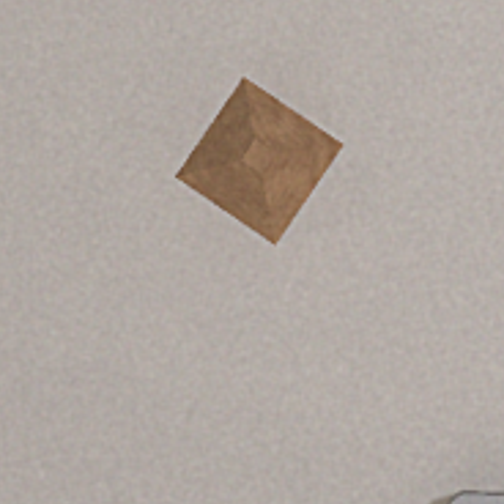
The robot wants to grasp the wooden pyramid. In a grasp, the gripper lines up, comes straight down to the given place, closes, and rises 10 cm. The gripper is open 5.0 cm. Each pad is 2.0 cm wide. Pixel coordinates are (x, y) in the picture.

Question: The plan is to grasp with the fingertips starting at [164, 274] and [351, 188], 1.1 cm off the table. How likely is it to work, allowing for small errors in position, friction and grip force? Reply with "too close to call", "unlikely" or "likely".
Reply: unlikely
